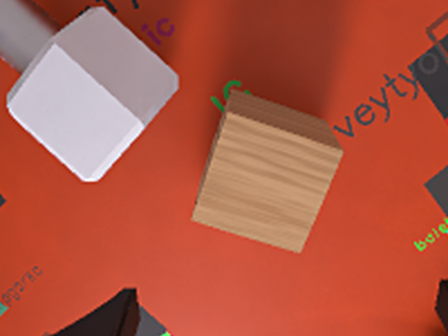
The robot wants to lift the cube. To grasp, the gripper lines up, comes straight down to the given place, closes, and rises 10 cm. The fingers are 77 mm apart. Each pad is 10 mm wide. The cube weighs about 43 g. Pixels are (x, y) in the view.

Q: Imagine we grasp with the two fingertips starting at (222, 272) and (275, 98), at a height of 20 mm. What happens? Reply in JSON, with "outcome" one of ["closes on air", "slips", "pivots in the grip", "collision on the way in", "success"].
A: {"outcome": "success"}
